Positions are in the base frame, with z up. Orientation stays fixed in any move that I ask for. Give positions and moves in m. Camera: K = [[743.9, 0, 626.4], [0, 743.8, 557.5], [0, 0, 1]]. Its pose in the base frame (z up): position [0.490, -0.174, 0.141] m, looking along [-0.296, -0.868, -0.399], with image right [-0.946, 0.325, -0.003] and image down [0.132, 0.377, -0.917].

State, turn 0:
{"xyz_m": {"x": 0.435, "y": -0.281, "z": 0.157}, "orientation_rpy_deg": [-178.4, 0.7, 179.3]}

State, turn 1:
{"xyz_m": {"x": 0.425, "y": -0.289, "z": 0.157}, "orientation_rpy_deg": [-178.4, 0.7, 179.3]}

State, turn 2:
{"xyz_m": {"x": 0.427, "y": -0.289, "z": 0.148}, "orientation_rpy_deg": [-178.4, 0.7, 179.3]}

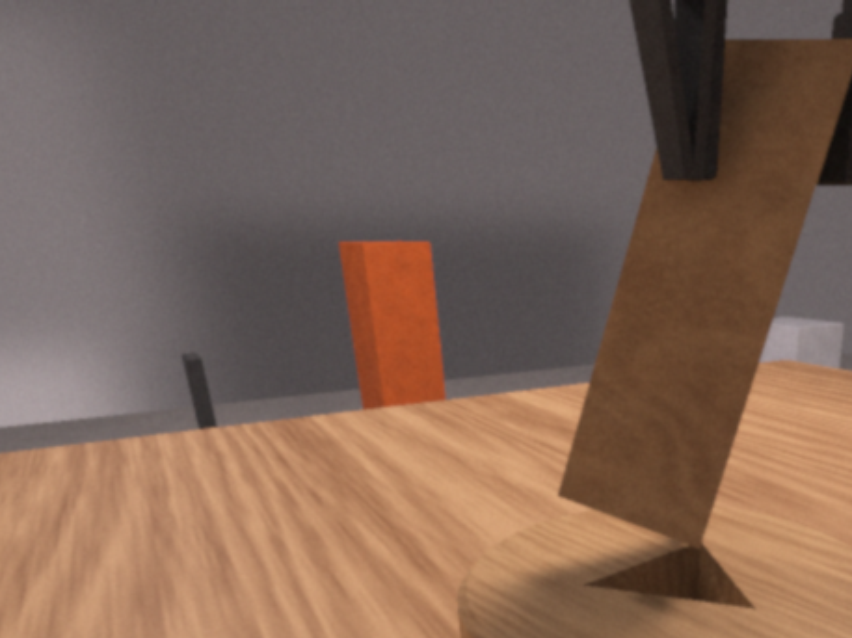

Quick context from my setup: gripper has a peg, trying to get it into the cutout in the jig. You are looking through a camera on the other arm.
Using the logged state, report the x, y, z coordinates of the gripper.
{"x": 0.427, "y": -0.289, "z": 0.148}
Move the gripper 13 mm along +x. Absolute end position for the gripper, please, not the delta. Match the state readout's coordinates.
{"x": 0.440, "y": -0.289, "z": 0.148}
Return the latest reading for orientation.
[-178.4, 0.7, 179.3]
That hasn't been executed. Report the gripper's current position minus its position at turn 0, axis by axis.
{"x": -0.008, "y": -0.008, "z": -0.009}
